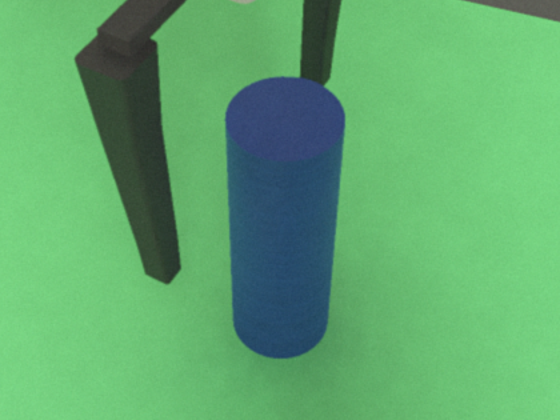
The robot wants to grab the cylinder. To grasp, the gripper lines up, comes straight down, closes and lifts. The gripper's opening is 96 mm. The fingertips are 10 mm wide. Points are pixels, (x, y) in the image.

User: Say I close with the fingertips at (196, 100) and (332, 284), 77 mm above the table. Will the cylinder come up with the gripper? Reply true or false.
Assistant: true
